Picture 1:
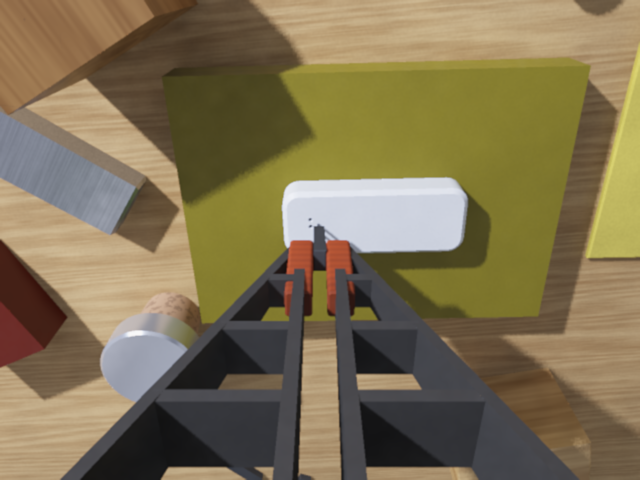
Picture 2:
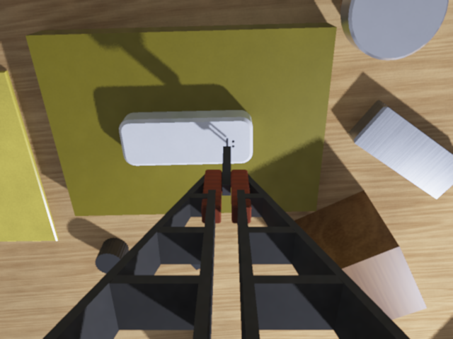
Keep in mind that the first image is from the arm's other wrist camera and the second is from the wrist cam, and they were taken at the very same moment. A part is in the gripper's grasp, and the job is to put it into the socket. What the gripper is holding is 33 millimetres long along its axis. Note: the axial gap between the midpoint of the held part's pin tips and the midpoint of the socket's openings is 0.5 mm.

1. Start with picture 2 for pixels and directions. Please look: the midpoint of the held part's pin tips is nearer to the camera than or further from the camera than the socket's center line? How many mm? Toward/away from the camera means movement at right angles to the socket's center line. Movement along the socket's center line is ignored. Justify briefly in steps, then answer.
Picture 2: tip at (227, 141), socket at (233, 143)
Picture 1: tip at (318, 228), socket at (310, 223)
Let g be the gap along the axis, d the offset away from picture 2's camera, and s the offset to the right in picture 2
s ≈ -2.6 mm
In picture 2 it looks -1.4 mm out along the axis: 0.42 g + 0.91 d + 0.02 s = -1.4
In picture 1 it looks 1.6 mm out along the axis: 0.44 g - 0.89 d + 0.06 s = 1.6
Solving: g = 0.5 mm, d = -1.7 mm
Answer: Nearer, 1.7 mm
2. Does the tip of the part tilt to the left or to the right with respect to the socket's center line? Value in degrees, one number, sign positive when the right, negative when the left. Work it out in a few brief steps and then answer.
Tip at (227, 141)
30 mm back along its center line: (226, 185)
If it were straight, that would be at (227, 173)
The difference has a component of 1.6 px to the left
At about 2.55 px/mm, that's 1.6 / 2.55 = 0.6 mm
Its tail end leans asin(0.6 / 30) = 1° that way, so its tip points to the right
Answer: +1
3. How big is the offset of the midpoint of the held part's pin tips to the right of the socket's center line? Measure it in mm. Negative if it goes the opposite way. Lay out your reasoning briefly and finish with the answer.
Tip at (227, 141), socket at (233, 143)
Gap along the axis ≈ 0.5 mm
Pushed straight in, it lands at (227, 140)
Its miss has a component of 5.6 px to the left
Scale that way ≈ 2.16 px/mm
Offset = 5.6 / 2.16 = 2.6 mm
Answer: -2.6
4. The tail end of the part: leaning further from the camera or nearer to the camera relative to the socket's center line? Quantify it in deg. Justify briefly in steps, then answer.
Tip at (227, 141)
30 mm back along its center line: (226, 185)
If it were straight, that would be at (227, 173)
The difference has a component of 12.9 px further from the camera
At about 2.2 px/mm, that's 12.9 / 2.2 = 5.9 mm
Its tail end leans asin(5.9 / 30) = 11° that way, so its tip points nearer to the camera
Answer: Further, 11 degrees
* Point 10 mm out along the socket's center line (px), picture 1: (310, 237)
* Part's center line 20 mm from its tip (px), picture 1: (319, 246)
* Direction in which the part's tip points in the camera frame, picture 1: [-0.02, -0.28, 0.96]
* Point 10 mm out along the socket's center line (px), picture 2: (233, 153)
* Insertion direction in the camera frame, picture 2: [0.00, -0.47, 0.88]
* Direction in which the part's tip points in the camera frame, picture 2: [0.02, -0.64, 0.77]
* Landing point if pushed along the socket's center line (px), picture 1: (318, 227)
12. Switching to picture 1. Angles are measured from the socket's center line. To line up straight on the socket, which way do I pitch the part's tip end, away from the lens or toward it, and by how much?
Toward the lens, 11°
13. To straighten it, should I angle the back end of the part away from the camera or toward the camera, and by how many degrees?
Away from the camera, 11 degrees
